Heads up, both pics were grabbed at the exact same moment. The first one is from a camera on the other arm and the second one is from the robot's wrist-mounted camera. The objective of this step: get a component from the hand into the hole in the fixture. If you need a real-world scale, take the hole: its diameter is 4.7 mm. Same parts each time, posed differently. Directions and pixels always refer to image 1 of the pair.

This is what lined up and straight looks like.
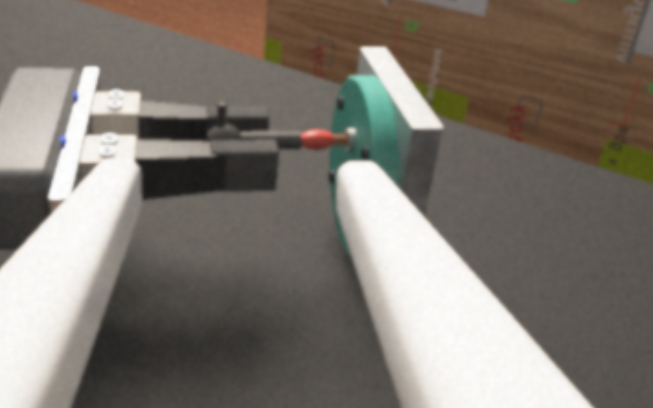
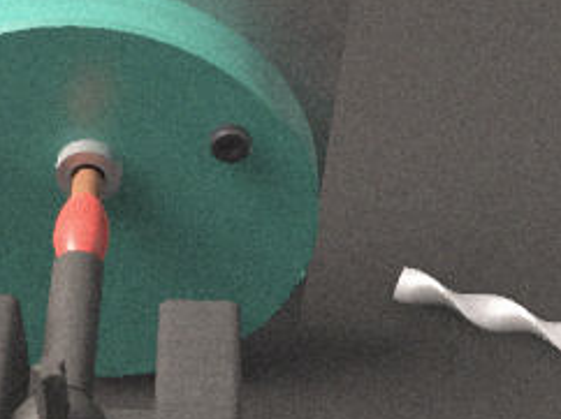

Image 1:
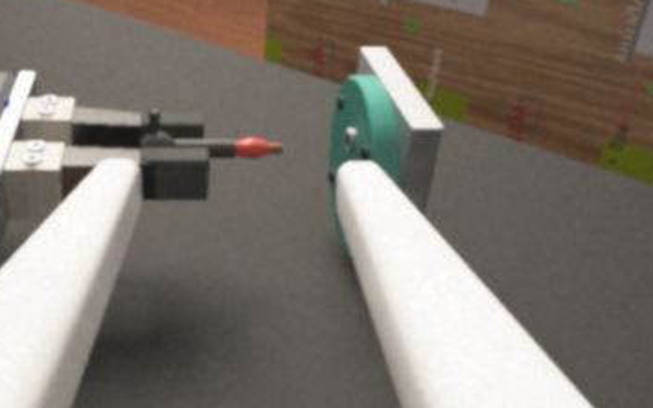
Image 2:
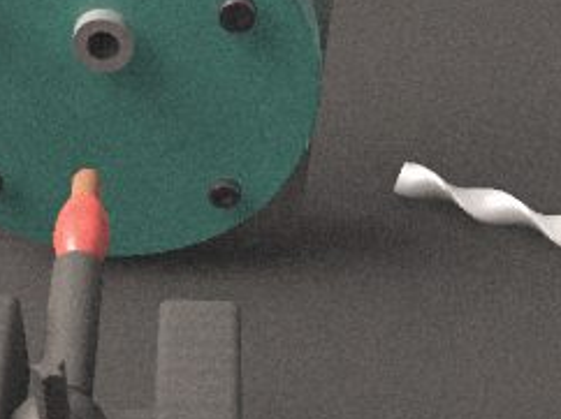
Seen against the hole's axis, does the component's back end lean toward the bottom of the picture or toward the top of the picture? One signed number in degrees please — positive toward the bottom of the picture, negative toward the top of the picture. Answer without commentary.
-1

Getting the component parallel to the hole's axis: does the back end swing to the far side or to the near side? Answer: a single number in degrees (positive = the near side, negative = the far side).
-2
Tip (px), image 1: (281, 149)
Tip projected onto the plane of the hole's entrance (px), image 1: (345, 148)

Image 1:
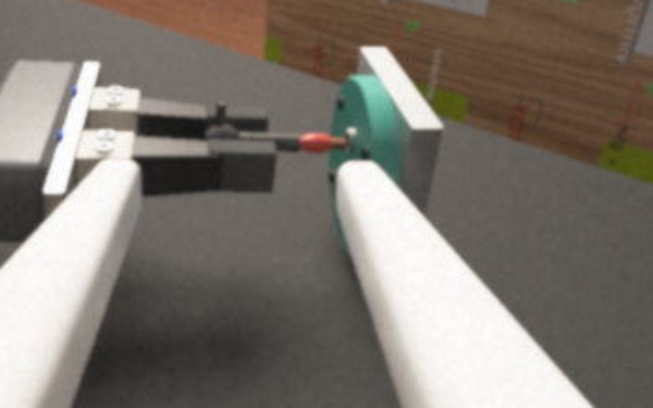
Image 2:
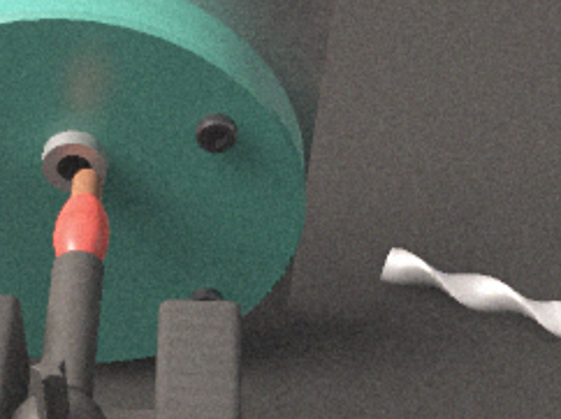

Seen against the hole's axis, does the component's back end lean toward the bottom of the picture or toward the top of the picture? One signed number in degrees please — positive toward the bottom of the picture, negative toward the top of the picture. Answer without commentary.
-2

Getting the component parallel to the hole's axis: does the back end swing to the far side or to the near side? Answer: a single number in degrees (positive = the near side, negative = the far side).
0
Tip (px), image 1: (345, 144)
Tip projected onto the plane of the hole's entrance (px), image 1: (347, 144)
